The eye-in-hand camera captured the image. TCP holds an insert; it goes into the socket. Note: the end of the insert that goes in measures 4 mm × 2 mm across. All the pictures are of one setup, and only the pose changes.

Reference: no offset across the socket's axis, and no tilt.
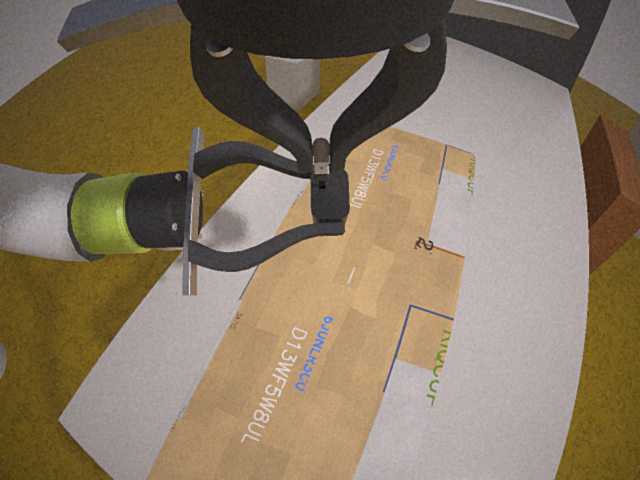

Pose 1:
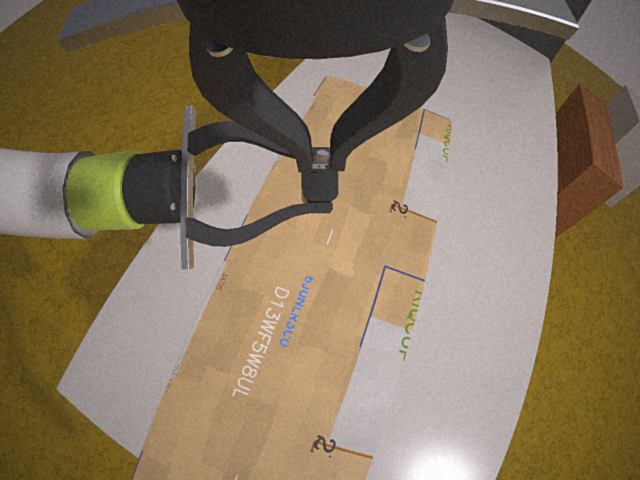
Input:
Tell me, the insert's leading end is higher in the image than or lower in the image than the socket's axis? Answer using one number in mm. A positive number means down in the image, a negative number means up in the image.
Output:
3.6

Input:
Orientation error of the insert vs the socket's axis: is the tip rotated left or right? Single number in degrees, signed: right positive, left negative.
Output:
1

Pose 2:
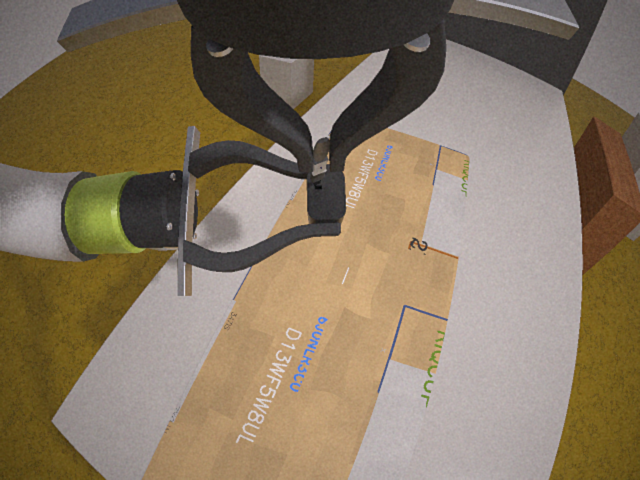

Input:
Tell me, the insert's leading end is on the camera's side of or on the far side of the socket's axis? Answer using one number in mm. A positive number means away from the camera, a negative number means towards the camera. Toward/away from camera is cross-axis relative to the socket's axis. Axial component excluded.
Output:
0.5

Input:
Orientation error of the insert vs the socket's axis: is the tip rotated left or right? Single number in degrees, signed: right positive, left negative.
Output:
-3

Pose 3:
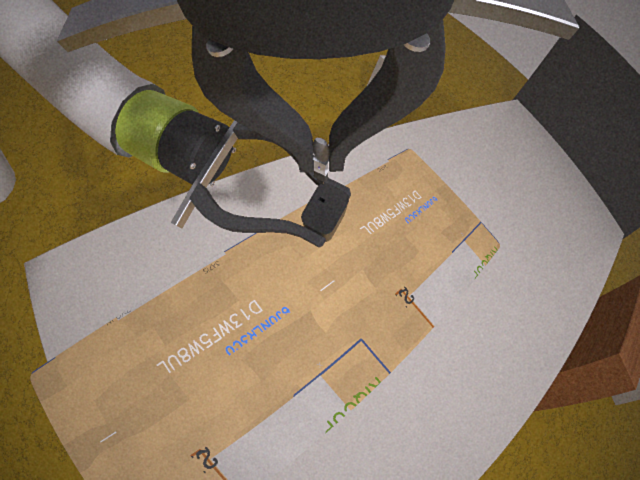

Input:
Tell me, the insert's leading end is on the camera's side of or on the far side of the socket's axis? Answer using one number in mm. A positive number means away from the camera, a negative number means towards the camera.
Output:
3.6

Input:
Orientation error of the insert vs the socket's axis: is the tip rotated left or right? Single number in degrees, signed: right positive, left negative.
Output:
0
